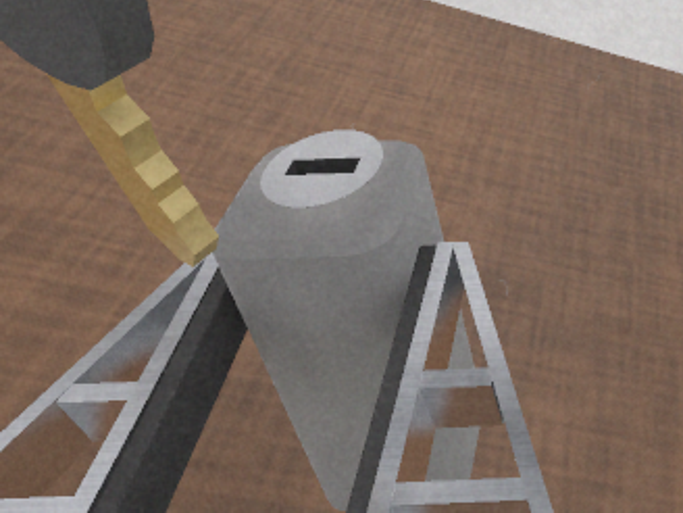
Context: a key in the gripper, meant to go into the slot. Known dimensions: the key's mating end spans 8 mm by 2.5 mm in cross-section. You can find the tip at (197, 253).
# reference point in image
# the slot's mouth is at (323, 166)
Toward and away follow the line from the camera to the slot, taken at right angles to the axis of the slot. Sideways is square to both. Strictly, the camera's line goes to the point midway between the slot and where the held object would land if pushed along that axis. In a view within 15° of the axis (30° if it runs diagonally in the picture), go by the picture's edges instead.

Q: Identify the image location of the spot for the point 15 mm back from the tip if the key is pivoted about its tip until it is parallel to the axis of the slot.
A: (138, 131)
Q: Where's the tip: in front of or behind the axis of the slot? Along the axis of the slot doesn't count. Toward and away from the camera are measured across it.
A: in front
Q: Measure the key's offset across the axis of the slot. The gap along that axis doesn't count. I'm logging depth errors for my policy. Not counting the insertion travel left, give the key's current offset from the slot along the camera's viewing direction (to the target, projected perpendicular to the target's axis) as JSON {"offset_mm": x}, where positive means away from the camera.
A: {"offset_mm": -14.0}
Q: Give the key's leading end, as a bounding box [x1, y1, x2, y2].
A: [178, 240, 216, 267]
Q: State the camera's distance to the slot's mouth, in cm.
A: 10.5 cm
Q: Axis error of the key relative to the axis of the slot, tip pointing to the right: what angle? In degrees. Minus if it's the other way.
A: 4
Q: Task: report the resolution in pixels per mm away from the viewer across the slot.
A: 4.9
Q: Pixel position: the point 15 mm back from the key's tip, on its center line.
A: (124, 136)
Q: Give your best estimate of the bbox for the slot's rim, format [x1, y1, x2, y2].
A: [284, 157, 361, 175]
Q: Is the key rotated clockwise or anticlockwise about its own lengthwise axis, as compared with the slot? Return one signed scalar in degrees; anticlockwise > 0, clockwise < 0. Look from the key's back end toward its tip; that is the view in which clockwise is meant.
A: -31
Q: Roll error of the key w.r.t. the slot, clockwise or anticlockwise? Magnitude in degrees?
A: 31° clockwise
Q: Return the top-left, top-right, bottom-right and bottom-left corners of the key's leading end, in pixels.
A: (178, 258), (201, 240), (216, 248), (193, 267)
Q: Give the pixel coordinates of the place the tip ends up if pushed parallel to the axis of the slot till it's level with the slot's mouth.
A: (218, 297)
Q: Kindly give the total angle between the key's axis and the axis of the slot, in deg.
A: 4
